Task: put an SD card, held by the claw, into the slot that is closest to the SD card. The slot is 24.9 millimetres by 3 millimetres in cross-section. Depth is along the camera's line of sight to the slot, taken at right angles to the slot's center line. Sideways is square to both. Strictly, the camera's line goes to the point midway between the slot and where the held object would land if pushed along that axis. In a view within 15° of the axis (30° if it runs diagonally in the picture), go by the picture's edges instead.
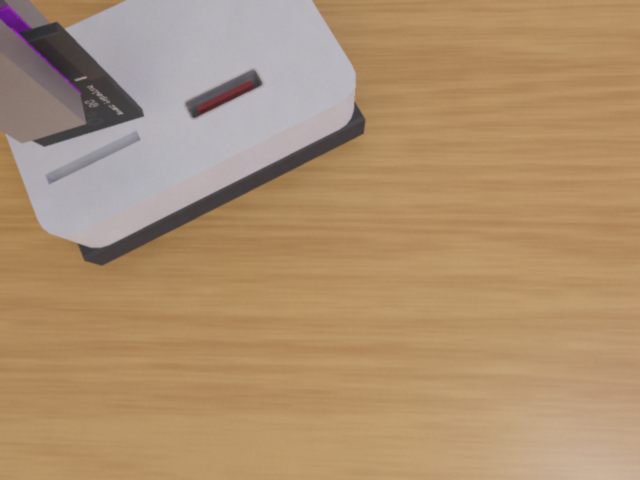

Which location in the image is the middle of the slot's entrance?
[93, 157]

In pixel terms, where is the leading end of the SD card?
[93, 127]

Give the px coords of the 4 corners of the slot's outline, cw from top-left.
[44, 174], [136, 130], [140, 139], [48, 184]

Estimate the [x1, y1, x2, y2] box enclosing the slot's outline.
[44, 130, 140, 184]

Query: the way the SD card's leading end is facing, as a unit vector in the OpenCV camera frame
[-0.01, 0.12, 0.99]

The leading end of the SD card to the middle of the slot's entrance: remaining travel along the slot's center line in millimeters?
8 mm

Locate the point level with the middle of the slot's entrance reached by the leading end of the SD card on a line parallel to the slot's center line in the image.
[111, 142]

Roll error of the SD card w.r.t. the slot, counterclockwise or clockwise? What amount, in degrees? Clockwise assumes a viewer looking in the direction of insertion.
clockwise, 10°

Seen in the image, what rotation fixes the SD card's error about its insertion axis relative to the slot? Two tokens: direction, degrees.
anticlockwise 10

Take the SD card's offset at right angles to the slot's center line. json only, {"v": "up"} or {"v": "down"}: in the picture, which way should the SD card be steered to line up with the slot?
{"v": "down"}

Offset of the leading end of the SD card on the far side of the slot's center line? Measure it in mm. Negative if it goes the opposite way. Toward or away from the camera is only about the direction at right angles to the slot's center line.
-1

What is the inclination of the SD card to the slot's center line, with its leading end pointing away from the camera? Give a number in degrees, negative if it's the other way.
6

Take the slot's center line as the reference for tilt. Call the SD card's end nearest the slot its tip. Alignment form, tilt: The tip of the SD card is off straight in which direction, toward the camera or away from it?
The tip is off straight by 6° away from the camera.

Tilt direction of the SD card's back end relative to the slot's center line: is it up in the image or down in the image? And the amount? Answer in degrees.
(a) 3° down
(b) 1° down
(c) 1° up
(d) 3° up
a

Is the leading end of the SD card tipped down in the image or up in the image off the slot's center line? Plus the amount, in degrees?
up, 3°
